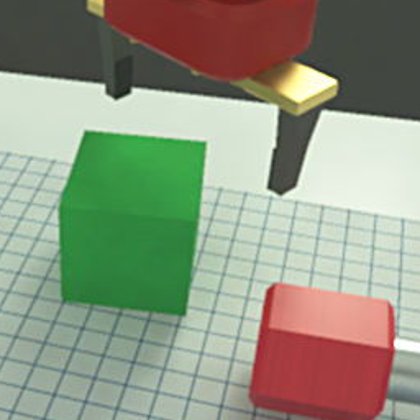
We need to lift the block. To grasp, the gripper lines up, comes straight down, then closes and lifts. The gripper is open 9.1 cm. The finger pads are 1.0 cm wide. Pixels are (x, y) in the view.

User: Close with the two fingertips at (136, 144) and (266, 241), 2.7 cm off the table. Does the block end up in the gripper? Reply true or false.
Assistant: false
